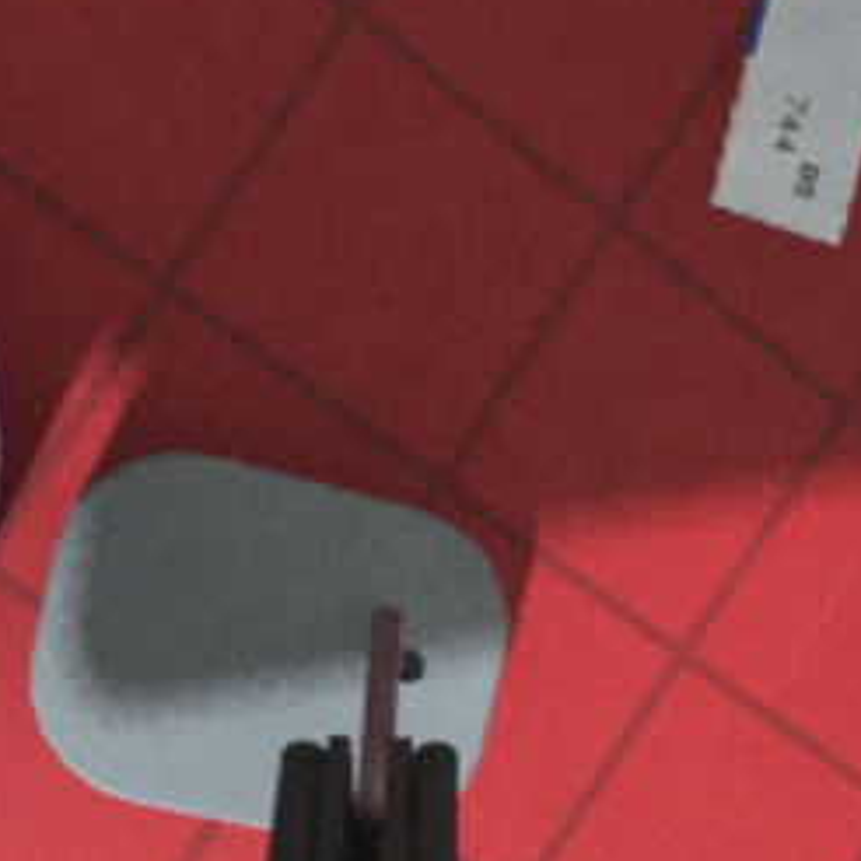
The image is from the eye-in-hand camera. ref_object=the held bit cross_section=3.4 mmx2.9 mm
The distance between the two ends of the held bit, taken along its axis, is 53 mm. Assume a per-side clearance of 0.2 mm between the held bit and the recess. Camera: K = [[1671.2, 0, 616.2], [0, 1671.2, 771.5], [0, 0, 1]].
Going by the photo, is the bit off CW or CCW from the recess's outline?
It's off 16.9° CCW.

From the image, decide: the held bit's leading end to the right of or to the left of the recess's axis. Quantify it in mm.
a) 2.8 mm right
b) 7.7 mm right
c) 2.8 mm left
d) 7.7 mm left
c

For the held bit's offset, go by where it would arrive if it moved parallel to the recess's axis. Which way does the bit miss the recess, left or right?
left

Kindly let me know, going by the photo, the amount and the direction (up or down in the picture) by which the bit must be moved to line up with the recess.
Down, 5.4 mm

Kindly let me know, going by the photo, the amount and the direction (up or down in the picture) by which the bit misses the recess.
Up, 5.4 mm

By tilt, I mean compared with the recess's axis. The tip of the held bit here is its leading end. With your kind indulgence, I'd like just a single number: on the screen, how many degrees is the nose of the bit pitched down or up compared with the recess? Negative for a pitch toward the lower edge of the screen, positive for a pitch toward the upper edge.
+30.9°

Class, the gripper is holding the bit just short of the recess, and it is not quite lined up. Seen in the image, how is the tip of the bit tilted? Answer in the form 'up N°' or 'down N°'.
up 30.9°

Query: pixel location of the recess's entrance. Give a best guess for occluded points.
[408, 666]

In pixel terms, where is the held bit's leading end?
[387, 617]

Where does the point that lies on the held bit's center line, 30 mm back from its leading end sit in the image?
[372, 830]

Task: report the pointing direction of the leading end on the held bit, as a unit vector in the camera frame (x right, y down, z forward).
[-0.06, -0.66, 0.75]

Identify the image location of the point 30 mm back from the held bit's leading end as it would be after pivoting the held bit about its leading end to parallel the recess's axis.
[445, 650]

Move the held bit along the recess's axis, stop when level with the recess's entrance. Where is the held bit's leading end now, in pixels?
[379, 612]

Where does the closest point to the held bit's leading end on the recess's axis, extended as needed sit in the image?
[416, 672]

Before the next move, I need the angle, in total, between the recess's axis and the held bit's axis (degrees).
33.2°
